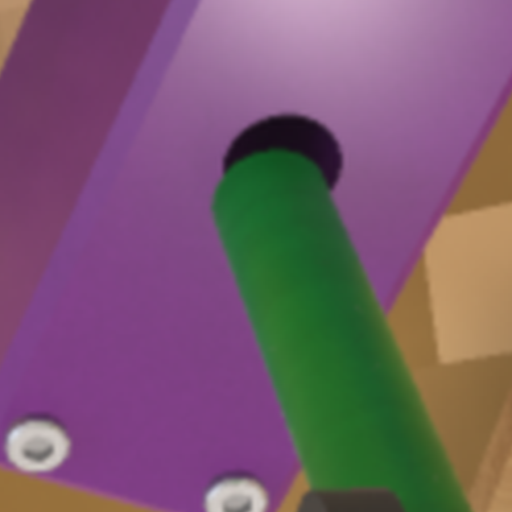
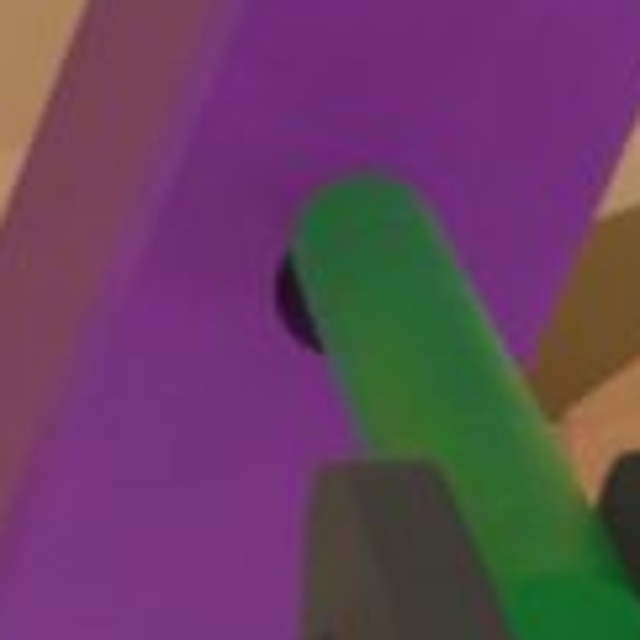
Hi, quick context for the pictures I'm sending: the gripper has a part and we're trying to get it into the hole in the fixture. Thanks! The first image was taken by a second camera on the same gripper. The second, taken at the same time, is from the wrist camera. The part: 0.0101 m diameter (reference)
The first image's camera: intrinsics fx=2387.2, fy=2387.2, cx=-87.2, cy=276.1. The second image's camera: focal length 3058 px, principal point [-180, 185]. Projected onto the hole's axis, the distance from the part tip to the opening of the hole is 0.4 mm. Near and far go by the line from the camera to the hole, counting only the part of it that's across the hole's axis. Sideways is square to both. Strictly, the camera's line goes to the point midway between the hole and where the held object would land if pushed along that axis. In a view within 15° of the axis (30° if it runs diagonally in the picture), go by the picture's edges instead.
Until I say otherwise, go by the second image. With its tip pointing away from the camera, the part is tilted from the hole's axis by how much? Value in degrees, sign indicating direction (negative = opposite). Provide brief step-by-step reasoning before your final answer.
If it were straight, the part would be seen about 20° from end-on
It's seen about 19° from end-on
Its rear end leans 20 - 19 = 1° closer to the camera, so its tip points farther from the camera
=> 1

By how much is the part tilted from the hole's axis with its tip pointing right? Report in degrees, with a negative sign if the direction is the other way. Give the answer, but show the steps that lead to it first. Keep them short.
Tip at [365, 244]
50 mm back along its center line: [491, 523]
If it were straight, that would be at [543, 524]
The difference has a component of 44.0 px left
At about 19.03 px/mm, that's 44.0 / 19.03 = 2.3 mm
Its rear end leans asin(2.3 / 50) = 3° that way, so its tip points right
=> 3

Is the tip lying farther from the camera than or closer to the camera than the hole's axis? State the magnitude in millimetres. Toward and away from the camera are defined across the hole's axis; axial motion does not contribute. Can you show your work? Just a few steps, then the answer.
The second image: tip at [365, 244], hole at [348, 287]
The first image: tip at [269, 202], hole at [282, 166]
Let g be the gap along the axis, d the offset away from the second image's camera, and s the offset to the right in the second image
s ≈ 2.5 mm
In the second image it looks -2.0 mm out along the axis: 0.36 g + 0.93 d - 0.02 s = -2.0
In the first image it looks 2.6 mm out along the axis: 0.52 g - 0.83 d + 0.19 s = 2.6
Solving: g = 0.5 mm, d = -2.3 mm
=> closer, 2.3 mm

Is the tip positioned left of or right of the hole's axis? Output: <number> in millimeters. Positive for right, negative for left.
2.5

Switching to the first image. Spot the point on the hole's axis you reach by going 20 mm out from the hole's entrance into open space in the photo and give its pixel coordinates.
[321, 293]

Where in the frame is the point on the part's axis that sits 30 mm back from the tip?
[350, 404]

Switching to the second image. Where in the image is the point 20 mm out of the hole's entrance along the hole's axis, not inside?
[407, 386]

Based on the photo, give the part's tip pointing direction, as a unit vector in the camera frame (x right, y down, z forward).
[0.04, -0.28, 0.96]

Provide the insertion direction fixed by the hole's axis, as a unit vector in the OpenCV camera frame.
[-0.02, -0.28, 0.96]

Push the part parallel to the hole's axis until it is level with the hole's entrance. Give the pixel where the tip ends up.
[363, 243]

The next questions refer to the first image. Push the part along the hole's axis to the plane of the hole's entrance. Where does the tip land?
[268, 199]

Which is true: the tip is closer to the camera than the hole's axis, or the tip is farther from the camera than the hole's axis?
farther

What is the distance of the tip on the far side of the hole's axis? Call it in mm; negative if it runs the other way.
2.8
